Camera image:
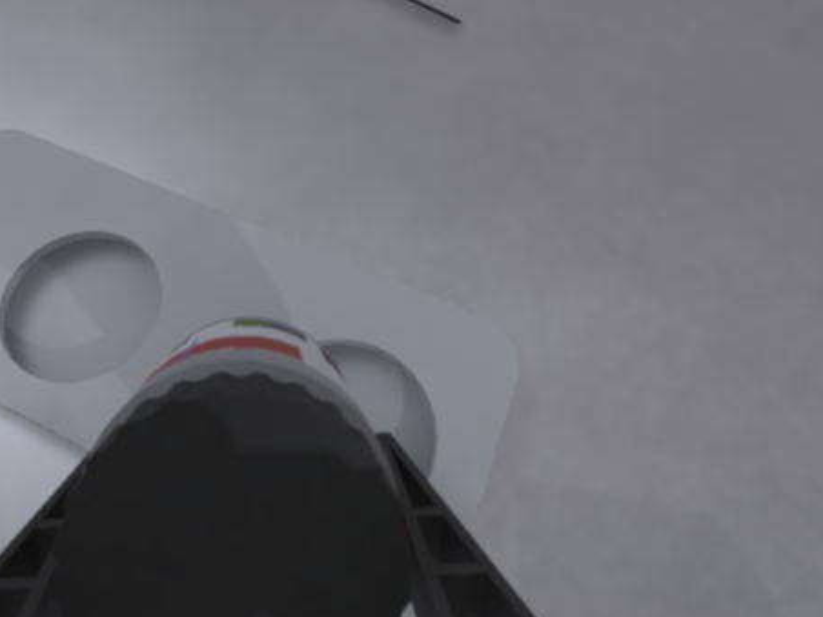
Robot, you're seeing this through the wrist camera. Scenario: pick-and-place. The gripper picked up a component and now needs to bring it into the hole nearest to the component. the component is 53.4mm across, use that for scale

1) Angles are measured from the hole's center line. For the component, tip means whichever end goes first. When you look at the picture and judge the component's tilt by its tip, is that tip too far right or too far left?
The tip is too far left.

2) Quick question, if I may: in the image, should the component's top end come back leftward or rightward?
It should come back 2.4° leftward.

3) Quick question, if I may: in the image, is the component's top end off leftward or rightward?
It is off 2.4° rightward.

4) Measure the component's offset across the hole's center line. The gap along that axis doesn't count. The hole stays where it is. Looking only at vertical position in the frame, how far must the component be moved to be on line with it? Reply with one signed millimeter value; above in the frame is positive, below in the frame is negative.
+0.8 mm

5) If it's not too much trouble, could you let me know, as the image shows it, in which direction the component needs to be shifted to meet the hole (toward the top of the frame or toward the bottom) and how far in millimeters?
Toward the top of the frame, 0.8 mm

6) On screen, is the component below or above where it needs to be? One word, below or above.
below

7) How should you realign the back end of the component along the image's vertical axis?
Tilt it up

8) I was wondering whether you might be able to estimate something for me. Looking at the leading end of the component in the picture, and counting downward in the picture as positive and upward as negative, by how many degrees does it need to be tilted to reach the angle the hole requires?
+29.1°

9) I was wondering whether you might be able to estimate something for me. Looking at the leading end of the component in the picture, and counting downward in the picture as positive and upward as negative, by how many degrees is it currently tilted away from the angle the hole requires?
-29.1°

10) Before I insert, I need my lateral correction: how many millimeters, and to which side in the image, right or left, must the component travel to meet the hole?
25.9 mm, right
